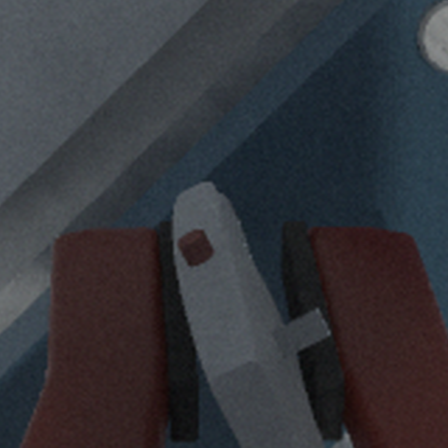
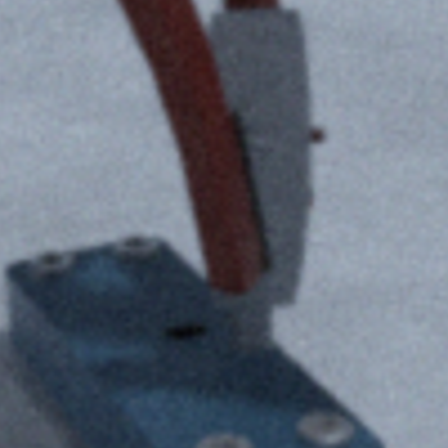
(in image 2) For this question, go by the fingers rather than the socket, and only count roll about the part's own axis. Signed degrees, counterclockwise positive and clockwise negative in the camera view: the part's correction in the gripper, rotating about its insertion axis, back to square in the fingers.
-27°
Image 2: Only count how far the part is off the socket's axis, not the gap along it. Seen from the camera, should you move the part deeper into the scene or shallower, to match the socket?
Deeper
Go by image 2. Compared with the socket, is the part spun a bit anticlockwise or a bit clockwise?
clockwise
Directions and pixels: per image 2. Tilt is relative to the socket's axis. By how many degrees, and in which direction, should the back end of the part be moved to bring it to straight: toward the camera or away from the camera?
2°, away from the camera
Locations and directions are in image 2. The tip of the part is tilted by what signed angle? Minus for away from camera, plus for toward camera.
-2°
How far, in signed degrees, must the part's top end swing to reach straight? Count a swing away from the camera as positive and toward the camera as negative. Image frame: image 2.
+2°
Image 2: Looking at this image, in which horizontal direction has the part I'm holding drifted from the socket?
To the right.
